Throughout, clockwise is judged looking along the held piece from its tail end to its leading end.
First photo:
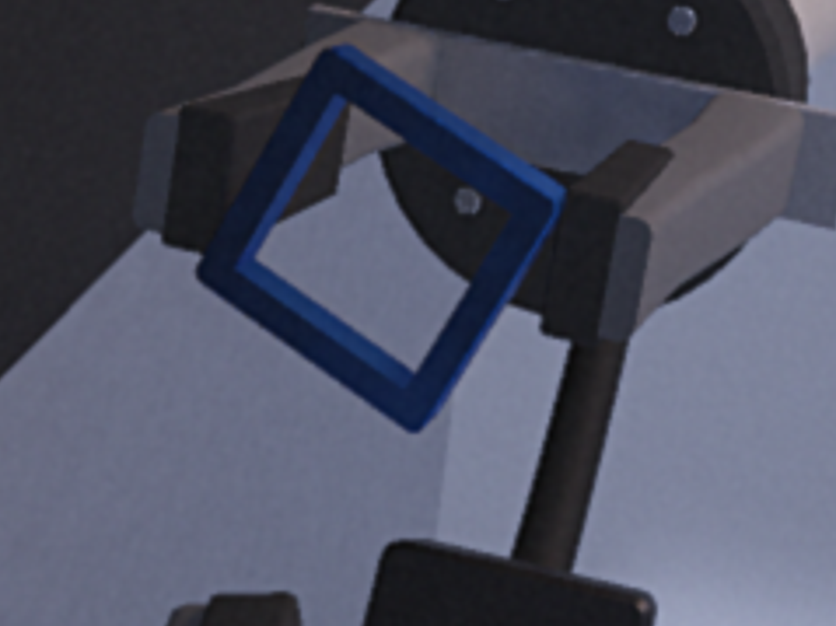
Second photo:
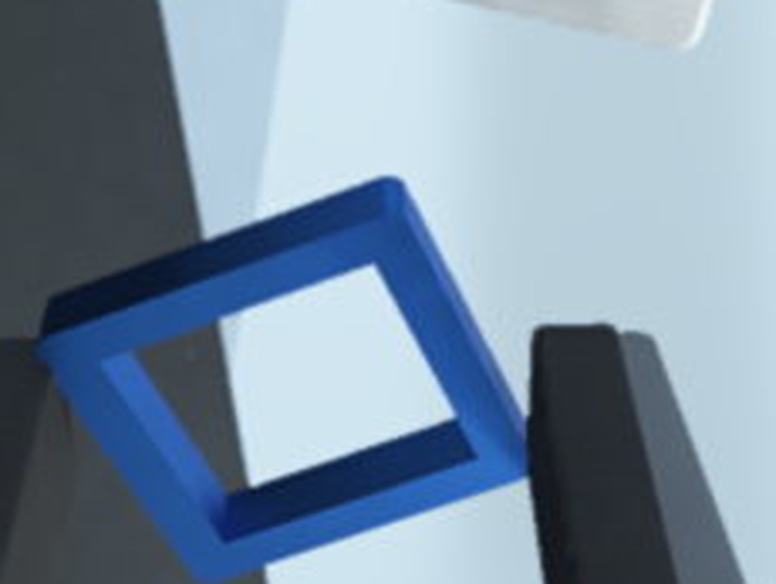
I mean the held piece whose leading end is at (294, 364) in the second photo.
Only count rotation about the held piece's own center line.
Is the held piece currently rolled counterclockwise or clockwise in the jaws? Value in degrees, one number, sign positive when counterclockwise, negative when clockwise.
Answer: 21.5
